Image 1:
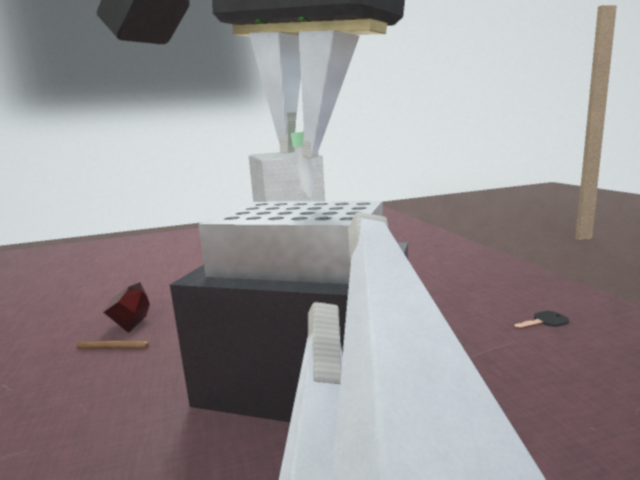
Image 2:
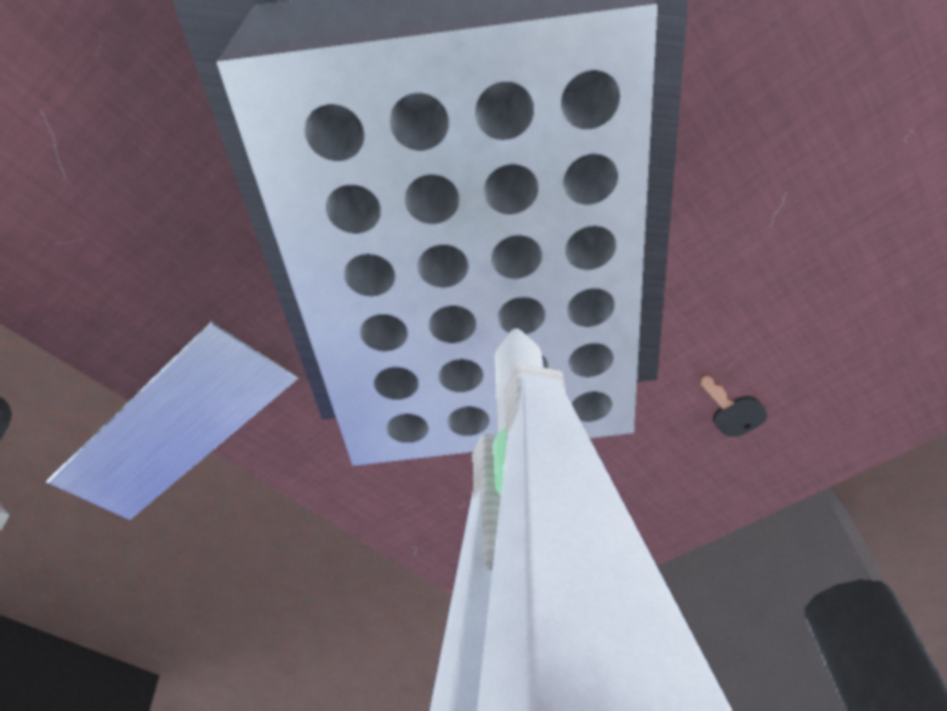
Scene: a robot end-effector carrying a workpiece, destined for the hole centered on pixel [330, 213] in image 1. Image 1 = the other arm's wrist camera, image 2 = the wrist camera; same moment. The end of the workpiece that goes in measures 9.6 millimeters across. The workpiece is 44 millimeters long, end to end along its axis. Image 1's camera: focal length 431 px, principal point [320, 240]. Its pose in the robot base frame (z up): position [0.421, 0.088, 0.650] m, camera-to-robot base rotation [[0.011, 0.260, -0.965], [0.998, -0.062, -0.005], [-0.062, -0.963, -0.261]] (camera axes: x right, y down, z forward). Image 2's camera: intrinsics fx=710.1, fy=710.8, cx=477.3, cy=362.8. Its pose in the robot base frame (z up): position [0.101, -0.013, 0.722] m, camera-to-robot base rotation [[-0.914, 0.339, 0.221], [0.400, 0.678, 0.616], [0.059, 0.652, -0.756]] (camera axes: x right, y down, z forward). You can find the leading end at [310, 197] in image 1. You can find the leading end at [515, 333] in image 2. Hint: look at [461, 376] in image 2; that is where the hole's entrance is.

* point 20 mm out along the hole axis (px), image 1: [328, 182]
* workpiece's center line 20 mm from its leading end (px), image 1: [305, 168]
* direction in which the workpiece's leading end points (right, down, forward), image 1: [0.15, 0.95, 0.27]
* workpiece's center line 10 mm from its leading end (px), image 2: [518, 360]
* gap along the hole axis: 0.0084 m
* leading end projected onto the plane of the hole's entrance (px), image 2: [512, 310]
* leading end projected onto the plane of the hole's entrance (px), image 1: [310, 209]

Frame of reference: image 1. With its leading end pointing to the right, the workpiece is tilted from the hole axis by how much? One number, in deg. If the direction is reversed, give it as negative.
5

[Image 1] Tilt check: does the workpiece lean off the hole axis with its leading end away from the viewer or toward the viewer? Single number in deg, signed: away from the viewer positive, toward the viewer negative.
1

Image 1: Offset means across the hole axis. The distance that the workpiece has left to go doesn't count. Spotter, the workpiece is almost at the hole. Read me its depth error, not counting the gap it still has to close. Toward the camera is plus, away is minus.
-18.6 mm

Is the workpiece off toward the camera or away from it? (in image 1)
away

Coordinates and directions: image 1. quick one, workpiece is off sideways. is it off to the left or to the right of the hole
to the left

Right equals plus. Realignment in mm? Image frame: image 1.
12.8 mm
